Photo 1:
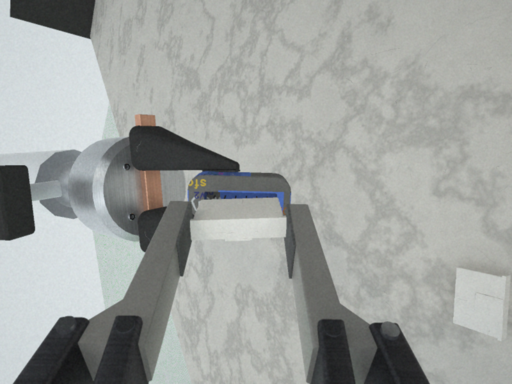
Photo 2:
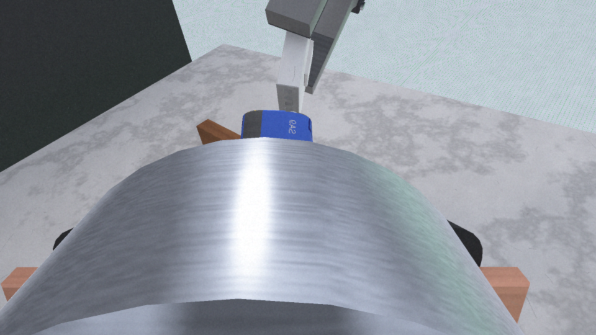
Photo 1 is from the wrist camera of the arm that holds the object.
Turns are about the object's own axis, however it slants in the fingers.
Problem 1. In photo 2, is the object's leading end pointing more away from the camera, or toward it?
Toward

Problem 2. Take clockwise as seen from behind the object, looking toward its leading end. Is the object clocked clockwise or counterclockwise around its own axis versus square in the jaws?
Counterclockwise
